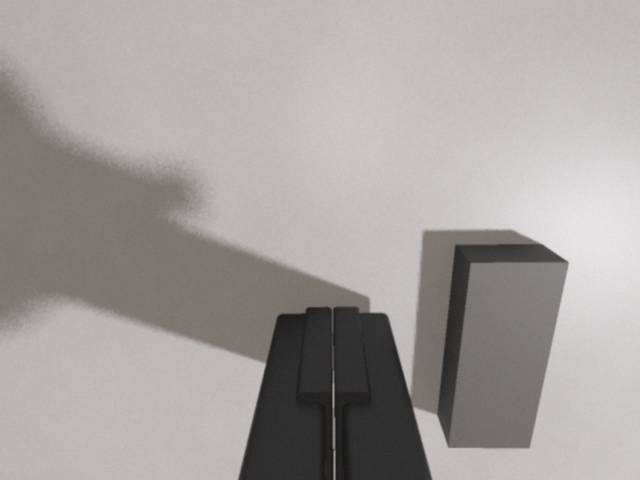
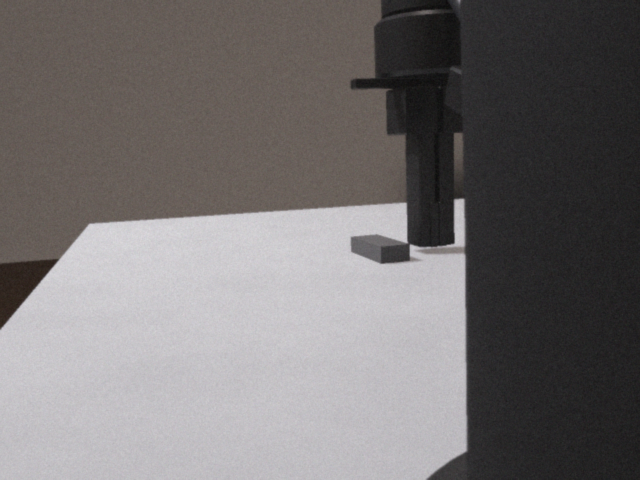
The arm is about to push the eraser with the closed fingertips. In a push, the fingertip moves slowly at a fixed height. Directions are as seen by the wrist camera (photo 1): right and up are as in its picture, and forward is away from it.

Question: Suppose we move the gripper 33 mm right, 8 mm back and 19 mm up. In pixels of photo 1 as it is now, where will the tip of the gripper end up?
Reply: (481, 270)

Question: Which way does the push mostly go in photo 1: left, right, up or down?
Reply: right

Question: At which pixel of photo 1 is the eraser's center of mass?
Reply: (493, 349)

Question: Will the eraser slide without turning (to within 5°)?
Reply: No
